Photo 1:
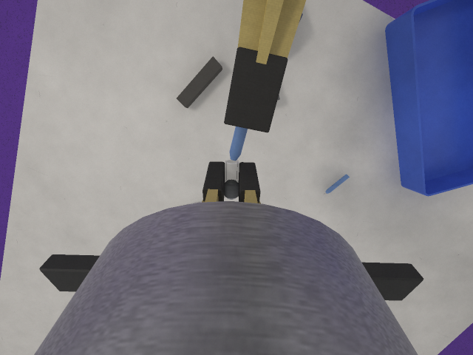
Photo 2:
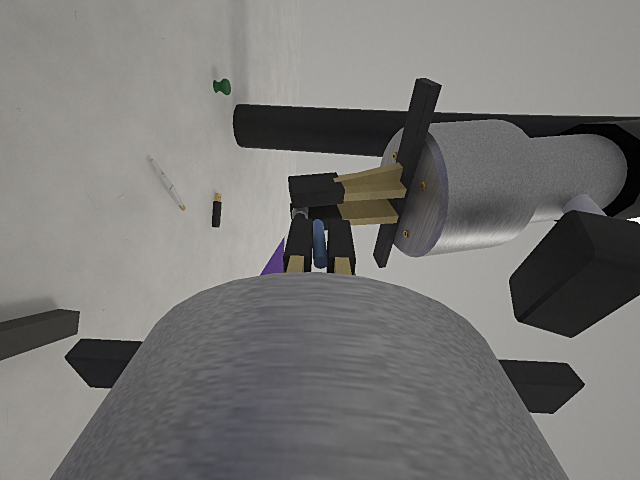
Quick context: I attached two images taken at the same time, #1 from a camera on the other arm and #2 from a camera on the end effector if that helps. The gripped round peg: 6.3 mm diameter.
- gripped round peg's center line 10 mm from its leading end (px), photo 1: (238, 141)
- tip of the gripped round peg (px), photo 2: (317, 221)
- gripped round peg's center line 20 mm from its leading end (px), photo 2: (318, 240)
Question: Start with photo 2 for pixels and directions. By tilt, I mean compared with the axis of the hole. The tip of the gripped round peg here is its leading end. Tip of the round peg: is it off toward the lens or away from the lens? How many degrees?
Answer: Away from the lens, 13°
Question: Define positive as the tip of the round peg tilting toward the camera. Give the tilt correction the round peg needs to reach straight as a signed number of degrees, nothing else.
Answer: 13
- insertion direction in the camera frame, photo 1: [-0.02, 0.94, 0.35]
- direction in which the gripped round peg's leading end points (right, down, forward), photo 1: [-0.23, 0.89, 0.40]
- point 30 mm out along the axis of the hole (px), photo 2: (294, 257)
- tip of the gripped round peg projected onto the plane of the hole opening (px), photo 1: (233, 166)
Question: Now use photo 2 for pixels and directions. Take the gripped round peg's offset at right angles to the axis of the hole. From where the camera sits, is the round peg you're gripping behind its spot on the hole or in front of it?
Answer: In front
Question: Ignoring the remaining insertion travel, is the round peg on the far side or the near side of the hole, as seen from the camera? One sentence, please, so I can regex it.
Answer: It is on the near side.
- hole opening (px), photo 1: (232, 161)
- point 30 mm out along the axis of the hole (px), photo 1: (233, 108)
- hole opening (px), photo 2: (299, 217)
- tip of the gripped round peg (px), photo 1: (233, 159)
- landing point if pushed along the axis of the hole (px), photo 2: (317, 217)
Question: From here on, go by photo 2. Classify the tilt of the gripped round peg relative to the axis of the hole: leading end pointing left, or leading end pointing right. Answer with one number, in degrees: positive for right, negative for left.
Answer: -3
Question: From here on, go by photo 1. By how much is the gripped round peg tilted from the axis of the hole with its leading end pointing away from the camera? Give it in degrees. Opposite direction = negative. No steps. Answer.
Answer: 4
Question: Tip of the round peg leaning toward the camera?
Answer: No
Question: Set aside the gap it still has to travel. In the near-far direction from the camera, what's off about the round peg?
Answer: It's too near the camera.
